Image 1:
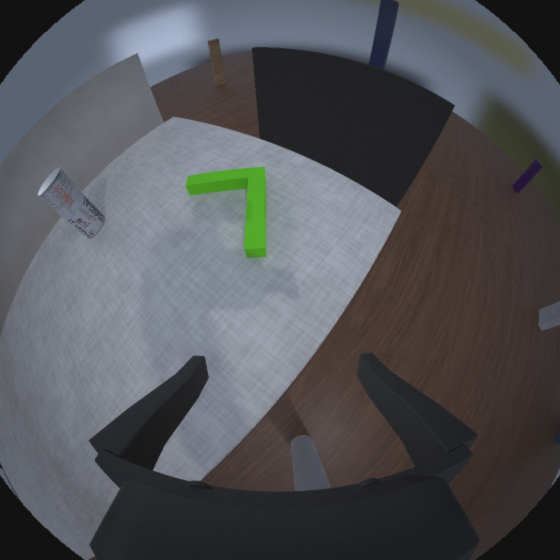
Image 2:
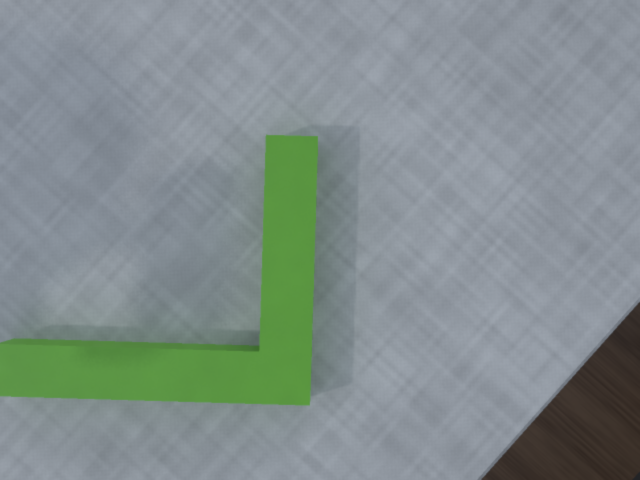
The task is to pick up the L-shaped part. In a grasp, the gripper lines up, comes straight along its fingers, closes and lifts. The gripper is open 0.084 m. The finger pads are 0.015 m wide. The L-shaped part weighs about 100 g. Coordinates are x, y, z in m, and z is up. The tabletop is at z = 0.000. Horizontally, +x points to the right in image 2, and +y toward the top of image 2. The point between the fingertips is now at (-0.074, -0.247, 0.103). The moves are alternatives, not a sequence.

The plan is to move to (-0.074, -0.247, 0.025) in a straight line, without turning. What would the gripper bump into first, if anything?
Nothing

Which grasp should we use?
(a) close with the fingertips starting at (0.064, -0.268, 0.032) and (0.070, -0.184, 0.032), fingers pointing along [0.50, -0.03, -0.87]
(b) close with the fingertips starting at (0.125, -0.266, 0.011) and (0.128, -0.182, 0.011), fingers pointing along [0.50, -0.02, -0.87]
(b)

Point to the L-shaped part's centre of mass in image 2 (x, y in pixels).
(211, 319)

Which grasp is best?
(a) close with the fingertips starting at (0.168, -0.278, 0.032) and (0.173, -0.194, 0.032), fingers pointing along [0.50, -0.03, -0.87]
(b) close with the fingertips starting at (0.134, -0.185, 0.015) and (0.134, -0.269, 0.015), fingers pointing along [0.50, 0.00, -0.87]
(b)

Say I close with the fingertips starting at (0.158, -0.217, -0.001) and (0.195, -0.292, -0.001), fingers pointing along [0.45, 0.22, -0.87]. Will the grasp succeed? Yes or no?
No

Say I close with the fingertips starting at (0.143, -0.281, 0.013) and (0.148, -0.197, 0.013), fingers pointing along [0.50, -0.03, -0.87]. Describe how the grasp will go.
It's held firmly, and lifts cleanly.

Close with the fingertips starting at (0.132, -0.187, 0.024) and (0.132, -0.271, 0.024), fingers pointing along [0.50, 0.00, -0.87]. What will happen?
It's held firmly, and lifts cleanly.

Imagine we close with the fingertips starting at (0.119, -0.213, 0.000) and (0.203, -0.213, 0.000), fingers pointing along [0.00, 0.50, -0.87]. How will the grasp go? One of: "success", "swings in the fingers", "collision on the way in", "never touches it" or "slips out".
collision on the way in
